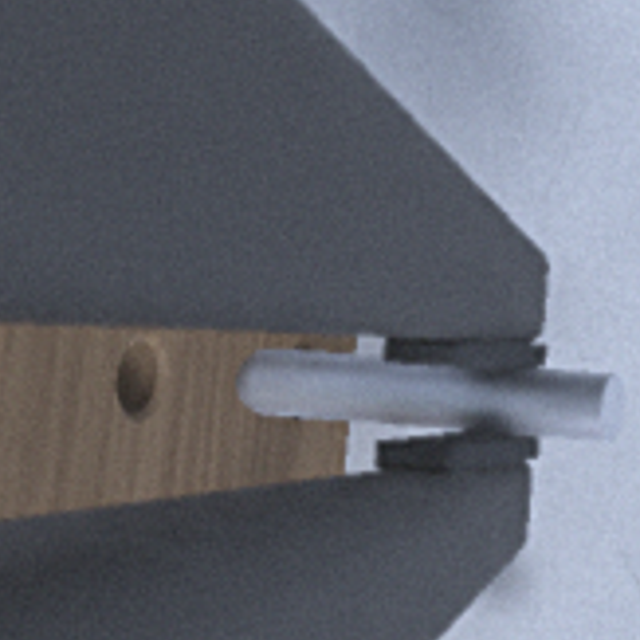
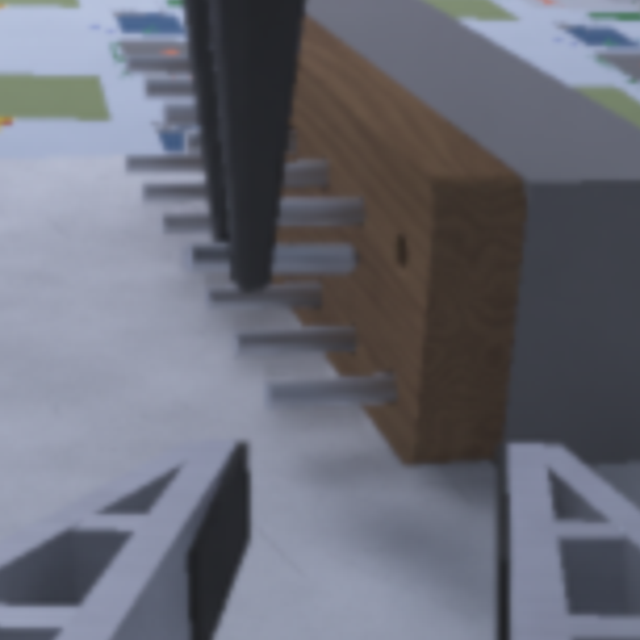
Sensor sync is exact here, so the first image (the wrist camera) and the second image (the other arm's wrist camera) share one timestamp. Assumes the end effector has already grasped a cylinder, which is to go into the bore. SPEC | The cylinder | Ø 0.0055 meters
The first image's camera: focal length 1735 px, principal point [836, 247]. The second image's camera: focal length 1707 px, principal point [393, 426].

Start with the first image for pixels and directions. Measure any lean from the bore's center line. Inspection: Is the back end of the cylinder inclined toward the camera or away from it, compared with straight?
The back end is inclined 2° toward the camera.
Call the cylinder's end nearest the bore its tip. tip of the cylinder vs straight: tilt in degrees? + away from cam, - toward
+2°
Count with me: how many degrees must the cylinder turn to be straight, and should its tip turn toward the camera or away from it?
2 degrees, toward the camera.
